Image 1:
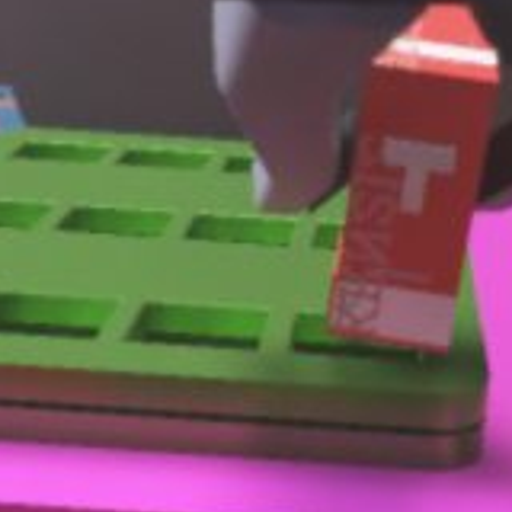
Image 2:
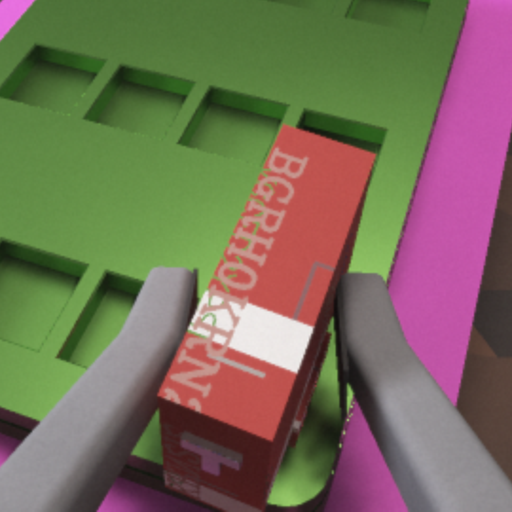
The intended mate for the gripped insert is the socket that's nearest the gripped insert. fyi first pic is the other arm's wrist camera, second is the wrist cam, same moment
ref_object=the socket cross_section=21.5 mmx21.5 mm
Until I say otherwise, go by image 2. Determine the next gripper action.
Swing the gripped insert's rear end 3° left and 5° farther from the camera, pivoting on its lower end. Move the gripped insert 0.0028 m left and 0.0062 m farther from the camera. Then guide it straight in.
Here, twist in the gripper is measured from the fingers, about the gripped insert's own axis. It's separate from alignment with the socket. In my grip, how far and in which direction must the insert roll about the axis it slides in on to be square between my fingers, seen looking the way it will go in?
19° counterclockwise
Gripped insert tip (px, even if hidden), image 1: x=387, y=320
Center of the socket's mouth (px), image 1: x=357, y=334
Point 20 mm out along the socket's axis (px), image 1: x=365, y=216
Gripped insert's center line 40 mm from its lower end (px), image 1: x=427, y=72
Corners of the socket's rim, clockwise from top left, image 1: x=297, y=309, x=421, y=317, x=423, y=361, x=287, y=352
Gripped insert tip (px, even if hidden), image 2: x=263, y=383
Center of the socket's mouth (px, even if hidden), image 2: x=249, y=365
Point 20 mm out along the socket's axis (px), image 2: x=247, y=310
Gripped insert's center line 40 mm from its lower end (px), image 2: x=276, y=280
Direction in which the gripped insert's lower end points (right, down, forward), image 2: [-0.05, 0.68, 0.73]
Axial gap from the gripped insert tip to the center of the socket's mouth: 0.0043 m
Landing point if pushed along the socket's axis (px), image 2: x=263, y=394
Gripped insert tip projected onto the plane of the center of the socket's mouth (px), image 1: x=385, y=346
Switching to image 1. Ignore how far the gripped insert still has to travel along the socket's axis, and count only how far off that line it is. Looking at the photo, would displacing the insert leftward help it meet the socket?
Yes
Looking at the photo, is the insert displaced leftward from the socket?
No
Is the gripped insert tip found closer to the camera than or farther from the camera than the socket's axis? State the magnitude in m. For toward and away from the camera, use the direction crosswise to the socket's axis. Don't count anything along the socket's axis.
Closer, 0.0048 m
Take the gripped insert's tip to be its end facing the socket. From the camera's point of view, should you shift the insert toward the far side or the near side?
The far side
